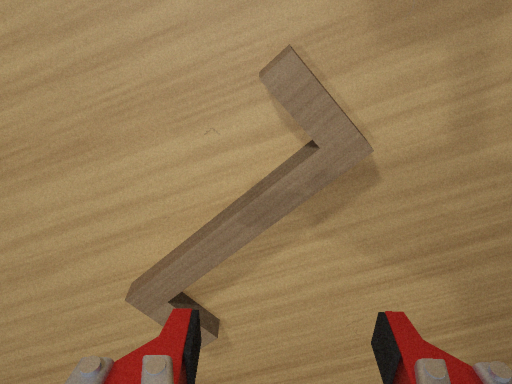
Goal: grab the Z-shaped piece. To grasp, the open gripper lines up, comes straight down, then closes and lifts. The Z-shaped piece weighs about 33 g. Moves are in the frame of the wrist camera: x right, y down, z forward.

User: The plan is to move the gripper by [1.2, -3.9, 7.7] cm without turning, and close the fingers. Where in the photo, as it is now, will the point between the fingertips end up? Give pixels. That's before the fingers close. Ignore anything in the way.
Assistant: [298, 190]

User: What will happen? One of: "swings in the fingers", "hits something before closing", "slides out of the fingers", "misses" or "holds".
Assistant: hits something before closing
